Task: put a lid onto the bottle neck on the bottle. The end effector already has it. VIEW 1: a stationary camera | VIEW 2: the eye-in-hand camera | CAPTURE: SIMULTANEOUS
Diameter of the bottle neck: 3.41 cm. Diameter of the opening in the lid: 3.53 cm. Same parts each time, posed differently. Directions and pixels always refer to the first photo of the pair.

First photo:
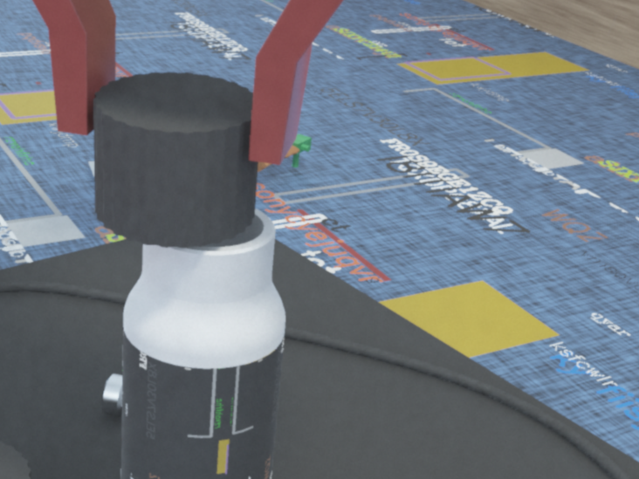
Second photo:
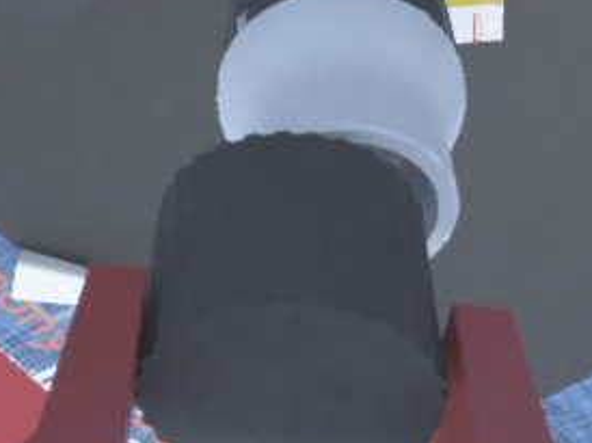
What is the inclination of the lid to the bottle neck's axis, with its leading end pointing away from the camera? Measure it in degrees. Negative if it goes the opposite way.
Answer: 3

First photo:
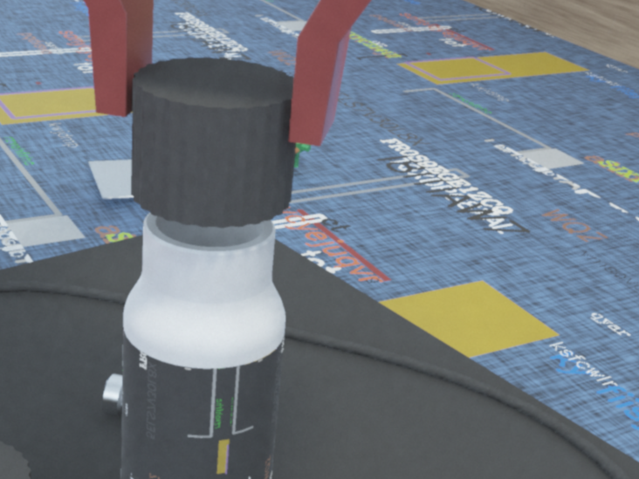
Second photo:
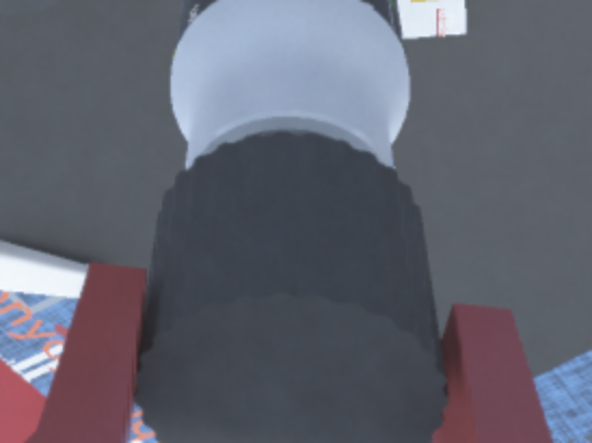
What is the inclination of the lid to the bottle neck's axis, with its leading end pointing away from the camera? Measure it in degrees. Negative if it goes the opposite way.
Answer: 0
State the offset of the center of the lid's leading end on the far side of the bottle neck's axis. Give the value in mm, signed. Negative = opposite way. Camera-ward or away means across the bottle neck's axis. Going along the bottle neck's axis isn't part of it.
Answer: 0.0

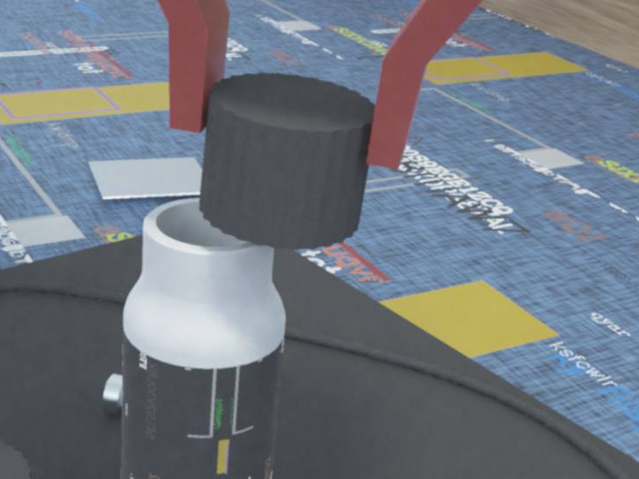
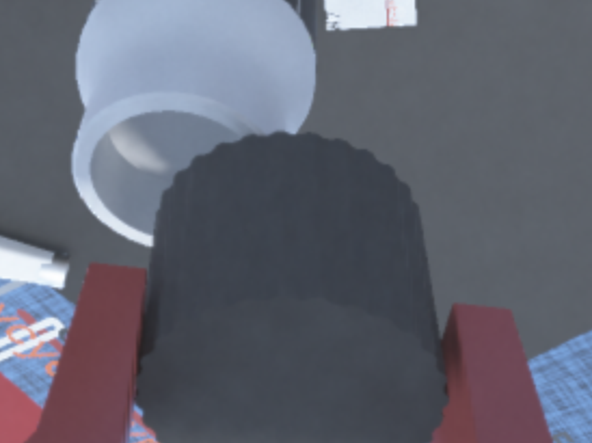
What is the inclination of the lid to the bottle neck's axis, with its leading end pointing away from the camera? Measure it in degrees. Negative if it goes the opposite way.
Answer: 1
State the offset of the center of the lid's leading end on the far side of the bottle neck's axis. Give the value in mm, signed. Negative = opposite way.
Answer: -5.3
